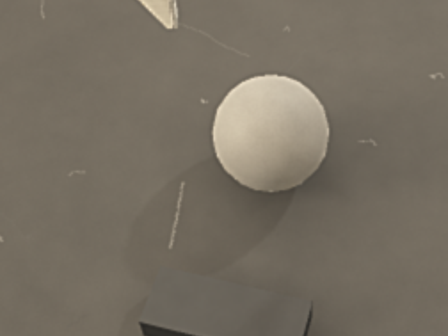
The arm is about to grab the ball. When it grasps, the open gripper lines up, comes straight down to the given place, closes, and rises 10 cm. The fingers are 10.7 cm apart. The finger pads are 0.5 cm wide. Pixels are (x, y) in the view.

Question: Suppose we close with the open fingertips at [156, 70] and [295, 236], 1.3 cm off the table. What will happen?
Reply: A finger catches its edge, and pushes it aside.
